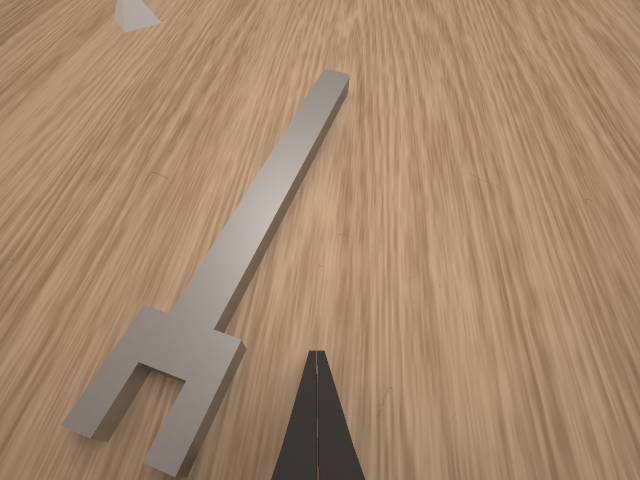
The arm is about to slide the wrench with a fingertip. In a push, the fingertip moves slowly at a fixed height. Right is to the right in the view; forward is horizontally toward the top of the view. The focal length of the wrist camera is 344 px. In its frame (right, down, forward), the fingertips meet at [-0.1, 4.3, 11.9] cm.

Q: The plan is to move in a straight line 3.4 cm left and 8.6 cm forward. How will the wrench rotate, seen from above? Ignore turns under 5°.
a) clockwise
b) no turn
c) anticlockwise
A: b
